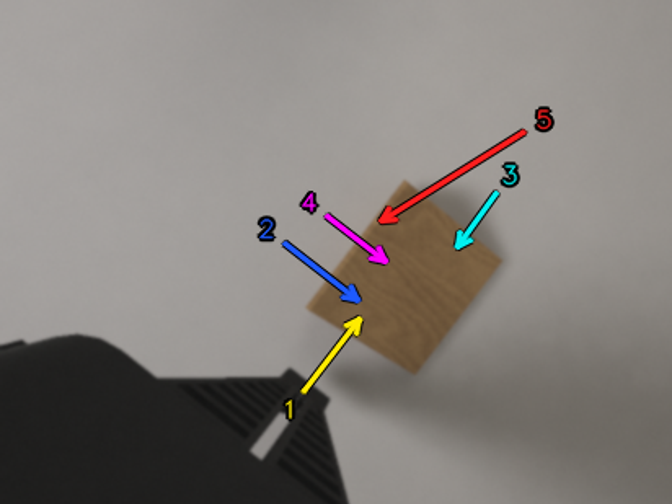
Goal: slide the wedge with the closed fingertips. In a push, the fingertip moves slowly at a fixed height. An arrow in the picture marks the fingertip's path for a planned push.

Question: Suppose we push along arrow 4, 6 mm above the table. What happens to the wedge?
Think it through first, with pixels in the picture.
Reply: The push goes from (327, 216) to (385, 261).
In the picture, it goes mostly right.
The center of mass is at (397, 271).
The push's line passes through the center of mass.
Pushing right, through the center of mass, slides it with almost no turn.
Answer: It slides along with almost no turn.
